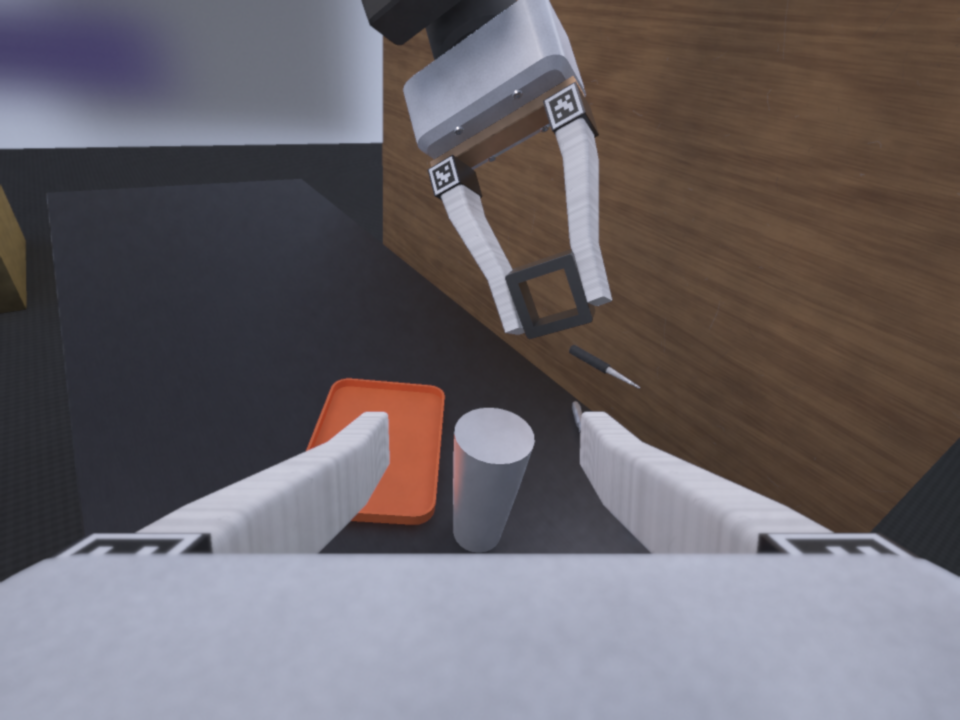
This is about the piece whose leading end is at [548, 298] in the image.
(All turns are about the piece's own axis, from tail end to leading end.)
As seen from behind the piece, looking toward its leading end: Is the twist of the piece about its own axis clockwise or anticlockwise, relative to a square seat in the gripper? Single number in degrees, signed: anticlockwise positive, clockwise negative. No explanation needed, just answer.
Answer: 4.6
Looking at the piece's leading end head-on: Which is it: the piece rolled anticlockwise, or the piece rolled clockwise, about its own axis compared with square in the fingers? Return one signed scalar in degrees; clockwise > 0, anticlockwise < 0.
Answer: 4.6
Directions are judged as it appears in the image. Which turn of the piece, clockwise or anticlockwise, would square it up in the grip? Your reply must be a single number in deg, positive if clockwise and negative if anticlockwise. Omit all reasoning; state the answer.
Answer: -4.6
